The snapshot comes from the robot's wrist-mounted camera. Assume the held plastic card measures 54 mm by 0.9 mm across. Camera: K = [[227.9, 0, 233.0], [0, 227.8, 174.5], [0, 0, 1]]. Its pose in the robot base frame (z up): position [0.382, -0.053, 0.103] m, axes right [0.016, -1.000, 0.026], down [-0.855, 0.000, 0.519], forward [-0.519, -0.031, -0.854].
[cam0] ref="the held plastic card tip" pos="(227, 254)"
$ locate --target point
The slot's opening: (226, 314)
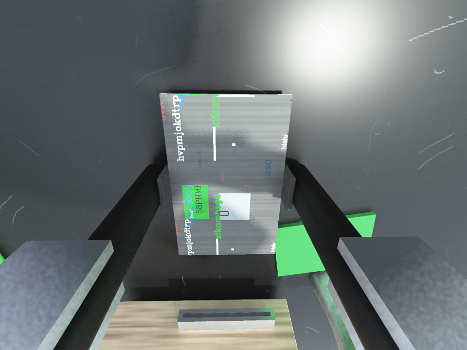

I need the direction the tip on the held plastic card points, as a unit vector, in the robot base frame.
[-0.99, 0.00, 0.11]
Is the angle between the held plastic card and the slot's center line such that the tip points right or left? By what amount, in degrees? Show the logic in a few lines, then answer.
Tip at (227, 254)
50 mm back along its center line: (226, 174)
If it were straight, that would be at (227, 179)
The difference has a component of 0.5 px left
At about 2.16 px/mm, that's 0.5 / 2.16 = 0.2 mm
Its back end leans asin(0.2 / 50) = 0° that way
=> 0°
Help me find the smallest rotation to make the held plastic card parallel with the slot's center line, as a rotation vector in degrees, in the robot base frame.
[0, -6, 0]
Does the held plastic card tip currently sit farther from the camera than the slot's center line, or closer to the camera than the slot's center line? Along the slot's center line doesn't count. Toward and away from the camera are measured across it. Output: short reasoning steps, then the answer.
Tip at (227, 254), slot at (226, 314)
Gap along the axis ≈ 44.5 mm
Pushed straight in, it lands at (227, 299)
Its miss has a component of 15.4 px farther from the camera
Scale that way ≈ 1.56 px/mm
Offset = 15.4 / 1.56 = 9.9 mm
=> farther
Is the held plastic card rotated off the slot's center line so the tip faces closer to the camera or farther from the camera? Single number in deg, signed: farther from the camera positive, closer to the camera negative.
-6
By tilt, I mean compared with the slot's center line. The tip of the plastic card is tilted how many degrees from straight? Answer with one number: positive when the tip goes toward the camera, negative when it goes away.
+6°
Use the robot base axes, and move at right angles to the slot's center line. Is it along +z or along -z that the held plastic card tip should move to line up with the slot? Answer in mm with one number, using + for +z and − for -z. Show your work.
Move right ≈ -0.2 mm, along [0.00, -1.00, 0.00]
Move farther from the camera ≈ -9.9 mm, along [0.00, 0.00, -1.00]
z: -0.2 × 0.0 + -9.9 × -1.0 = 9.9 mm
=> +9.9
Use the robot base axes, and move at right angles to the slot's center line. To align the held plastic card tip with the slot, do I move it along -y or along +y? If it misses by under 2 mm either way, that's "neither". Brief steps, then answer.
Move right ≈ -0.2 mm, along [0.00, -1.00, 0.00]
Move farther from the camera ≈ -9.9 mm, along [0.00, 0.00, -1.00]
y: -0.2 × -1.0 + -9.9 × 0.0 = 0.2 mm
=> neither
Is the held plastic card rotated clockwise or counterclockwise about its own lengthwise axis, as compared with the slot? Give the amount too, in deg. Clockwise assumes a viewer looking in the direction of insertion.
0°
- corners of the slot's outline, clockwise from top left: (182, 313), (270, 311), (271, 316), (181, 317)
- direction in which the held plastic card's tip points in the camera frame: [-0.01, 0.91, 0.42]
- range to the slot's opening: 16.9 cm
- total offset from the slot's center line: 9.9 mm
